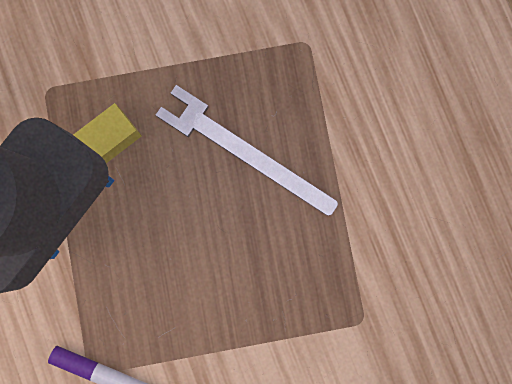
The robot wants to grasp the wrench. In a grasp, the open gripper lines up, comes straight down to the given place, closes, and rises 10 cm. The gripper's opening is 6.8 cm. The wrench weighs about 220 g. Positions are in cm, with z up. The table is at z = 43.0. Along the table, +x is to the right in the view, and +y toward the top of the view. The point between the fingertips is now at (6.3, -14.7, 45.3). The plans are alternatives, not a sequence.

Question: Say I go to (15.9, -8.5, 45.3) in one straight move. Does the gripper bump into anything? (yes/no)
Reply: no

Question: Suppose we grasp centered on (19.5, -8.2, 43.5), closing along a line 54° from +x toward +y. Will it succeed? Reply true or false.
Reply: true

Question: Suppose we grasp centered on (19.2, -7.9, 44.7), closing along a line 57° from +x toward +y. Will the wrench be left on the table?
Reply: Yes

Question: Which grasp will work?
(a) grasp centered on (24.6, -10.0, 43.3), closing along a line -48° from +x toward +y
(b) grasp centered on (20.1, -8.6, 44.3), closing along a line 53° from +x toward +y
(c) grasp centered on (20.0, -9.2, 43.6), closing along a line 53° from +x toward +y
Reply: (c)

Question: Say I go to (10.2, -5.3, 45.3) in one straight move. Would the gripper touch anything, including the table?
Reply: Yes

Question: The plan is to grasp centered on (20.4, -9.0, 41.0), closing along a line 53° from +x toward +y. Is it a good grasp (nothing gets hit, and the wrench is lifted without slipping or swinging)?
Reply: No

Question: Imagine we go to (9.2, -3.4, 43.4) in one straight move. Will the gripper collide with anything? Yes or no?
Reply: Yes

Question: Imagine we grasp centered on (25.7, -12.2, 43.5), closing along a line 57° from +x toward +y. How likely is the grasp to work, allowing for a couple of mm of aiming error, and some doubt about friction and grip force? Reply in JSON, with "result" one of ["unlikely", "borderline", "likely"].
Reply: {"result": "likely"}

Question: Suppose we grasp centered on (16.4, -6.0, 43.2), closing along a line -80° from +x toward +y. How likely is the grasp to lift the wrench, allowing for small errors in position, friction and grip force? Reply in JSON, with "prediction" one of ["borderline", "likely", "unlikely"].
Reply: {"prediction": "borderline"}
